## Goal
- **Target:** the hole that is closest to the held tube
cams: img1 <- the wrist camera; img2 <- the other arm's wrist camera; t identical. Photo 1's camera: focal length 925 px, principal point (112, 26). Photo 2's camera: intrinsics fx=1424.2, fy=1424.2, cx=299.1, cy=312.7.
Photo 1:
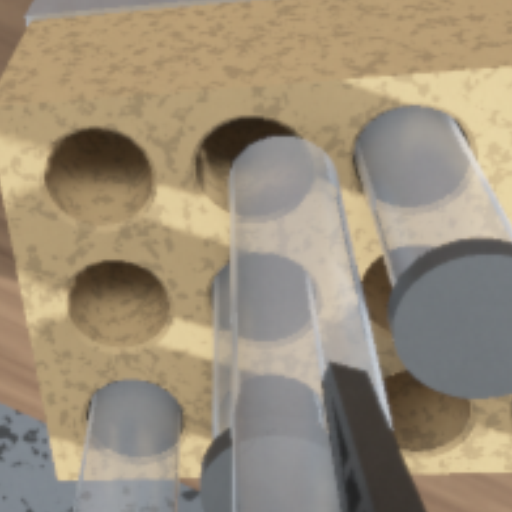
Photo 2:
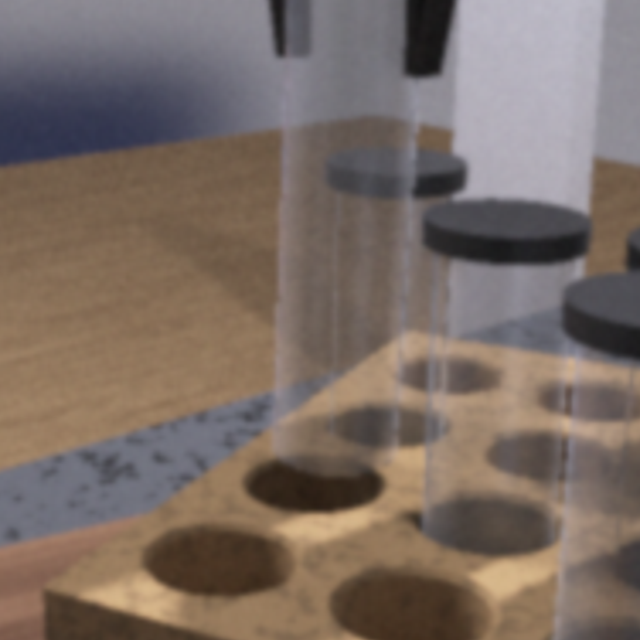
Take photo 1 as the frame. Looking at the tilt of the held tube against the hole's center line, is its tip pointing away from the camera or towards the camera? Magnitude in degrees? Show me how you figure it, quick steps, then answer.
If it were straight, the held tube would be seen about 30° from end-on
It's seen about 32° from end-on
Its tail end leans 32 - 30 = 2° away from the camera, so its tip points towards the camera
Final answer: towards, 2°
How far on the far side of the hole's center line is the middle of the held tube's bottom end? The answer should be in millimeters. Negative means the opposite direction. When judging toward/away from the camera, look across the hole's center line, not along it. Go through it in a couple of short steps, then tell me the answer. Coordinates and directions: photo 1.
Photo 1: tip at (282, 181), hole at (251, 170)
Photo 2: tip at (334, 453), hole at (314, 482)
Let g be the gap along the axis, d the offset away from photo 1's camera, and s the offset to the right in photo 1
s ≈ 7.5 mm
In photo 1 it looks 3.1 mm out along the axis: 0.49 g + 0.87 d - 0.03 s = 3.1
In photo 2 it looks 6.5 mm out along the axis: 0.91 g - 0.17 d + 0.37 s = 6.5
Solving: g = 4.3 mm, d = 1.4 mm
Final answer: 1.4
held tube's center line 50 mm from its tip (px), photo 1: (298, 316)
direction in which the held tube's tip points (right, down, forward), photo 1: [0.11, -0.38, 0.92]
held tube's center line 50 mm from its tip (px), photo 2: (345, 232)
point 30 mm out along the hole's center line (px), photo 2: (316, 350)
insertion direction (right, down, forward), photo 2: [-0.02, 0.95, 0.30]
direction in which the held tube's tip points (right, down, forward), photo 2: [-0.04, 0.95, 0.32]
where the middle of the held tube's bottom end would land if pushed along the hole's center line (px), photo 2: (334, 471)
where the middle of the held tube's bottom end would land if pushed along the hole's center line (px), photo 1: (281, 172)
